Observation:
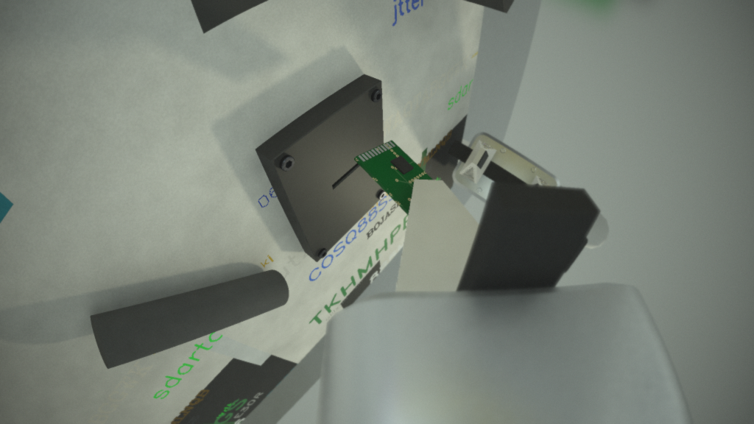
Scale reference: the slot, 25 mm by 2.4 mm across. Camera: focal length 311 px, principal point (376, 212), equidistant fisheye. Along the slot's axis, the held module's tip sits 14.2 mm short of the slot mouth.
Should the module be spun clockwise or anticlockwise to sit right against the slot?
anticlockwise
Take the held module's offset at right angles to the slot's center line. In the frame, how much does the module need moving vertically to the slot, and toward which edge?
15.3 mm, toward the bottom edge
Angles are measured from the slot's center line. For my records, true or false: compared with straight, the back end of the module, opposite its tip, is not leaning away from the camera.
False
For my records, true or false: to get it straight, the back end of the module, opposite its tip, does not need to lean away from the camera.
True
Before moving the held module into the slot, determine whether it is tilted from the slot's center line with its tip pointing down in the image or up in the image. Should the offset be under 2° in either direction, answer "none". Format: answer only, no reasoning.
Up
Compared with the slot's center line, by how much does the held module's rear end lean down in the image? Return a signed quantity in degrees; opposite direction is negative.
14
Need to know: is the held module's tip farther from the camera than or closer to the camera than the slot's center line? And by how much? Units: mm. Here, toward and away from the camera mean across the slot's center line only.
16.2 mm closer
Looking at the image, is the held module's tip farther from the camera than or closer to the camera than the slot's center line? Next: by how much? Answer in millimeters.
16.2 mm closer
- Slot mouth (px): (350, 171)
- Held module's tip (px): (373, 148)
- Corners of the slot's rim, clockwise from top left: (333, 185), (365, 156), (366, 159), (333, 188)
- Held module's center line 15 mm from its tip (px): (396, 171)
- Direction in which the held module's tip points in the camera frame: [-0.67, -0.71, 0.23]
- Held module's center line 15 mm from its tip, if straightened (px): (400, 163)
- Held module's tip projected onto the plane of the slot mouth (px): (350, 136)
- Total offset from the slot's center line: 22.3 mm
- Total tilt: 16°
